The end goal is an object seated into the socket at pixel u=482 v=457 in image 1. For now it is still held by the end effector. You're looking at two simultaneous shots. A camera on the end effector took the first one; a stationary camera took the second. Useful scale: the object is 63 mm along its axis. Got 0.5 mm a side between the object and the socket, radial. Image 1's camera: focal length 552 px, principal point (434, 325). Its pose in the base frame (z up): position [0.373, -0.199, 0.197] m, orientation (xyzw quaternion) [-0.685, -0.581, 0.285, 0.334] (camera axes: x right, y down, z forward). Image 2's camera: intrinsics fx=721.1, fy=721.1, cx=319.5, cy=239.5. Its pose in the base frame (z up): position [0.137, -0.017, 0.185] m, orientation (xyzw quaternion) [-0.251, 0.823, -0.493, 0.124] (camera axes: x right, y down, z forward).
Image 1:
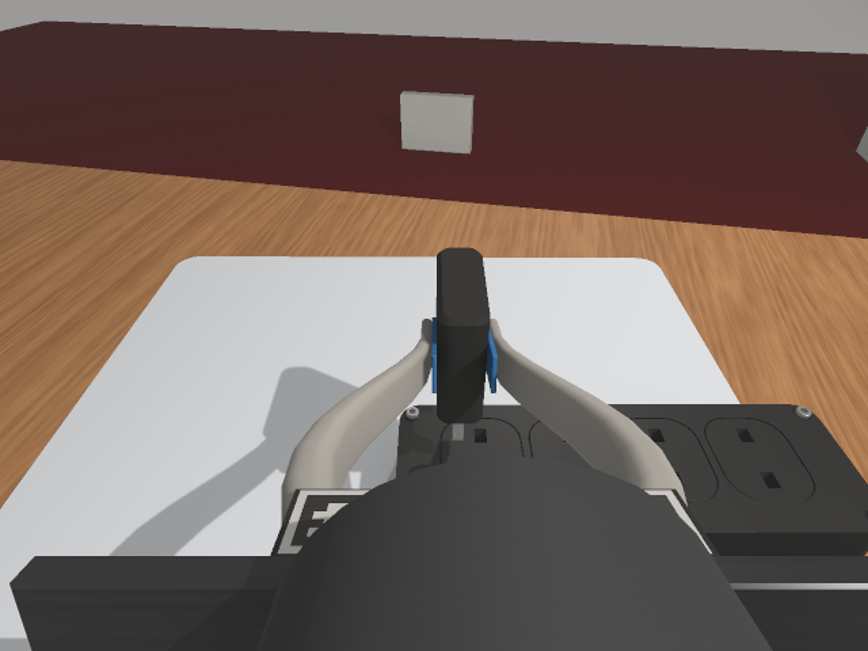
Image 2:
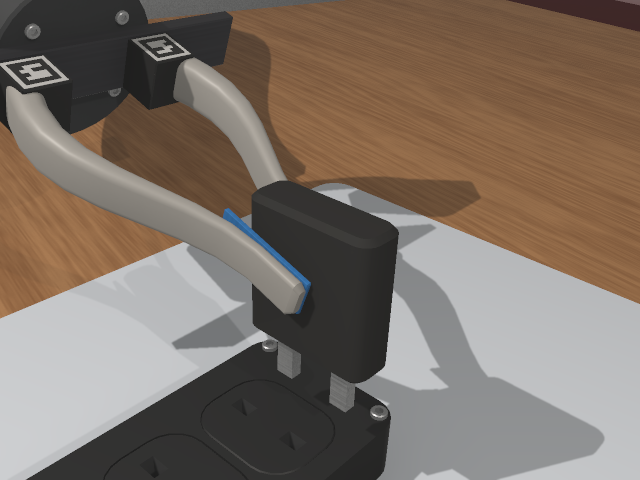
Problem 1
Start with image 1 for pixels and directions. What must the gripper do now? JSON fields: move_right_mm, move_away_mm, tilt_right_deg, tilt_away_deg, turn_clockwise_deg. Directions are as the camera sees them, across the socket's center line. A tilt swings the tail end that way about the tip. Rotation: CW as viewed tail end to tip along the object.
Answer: {"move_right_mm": 11.0, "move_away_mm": -9.3, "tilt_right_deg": 0, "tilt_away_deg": 0, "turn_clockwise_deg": 0}
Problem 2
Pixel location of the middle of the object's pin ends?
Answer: (456, 412)
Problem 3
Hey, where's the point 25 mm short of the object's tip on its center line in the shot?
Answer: (458, 366)
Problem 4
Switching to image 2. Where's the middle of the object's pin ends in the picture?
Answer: (314, 388)
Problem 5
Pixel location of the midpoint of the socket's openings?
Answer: (267, 423)
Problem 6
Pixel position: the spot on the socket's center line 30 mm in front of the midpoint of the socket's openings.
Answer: (268, 347)
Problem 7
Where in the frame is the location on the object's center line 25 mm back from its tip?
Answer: (317, 322)
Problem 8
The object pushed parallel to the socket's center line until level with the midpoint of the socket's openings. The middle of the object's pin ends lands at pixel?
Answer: (312, 423)
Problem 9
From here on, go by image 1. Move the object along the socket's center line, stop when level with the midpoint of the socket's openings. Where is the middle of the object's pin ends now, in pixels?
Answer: (455, 437)
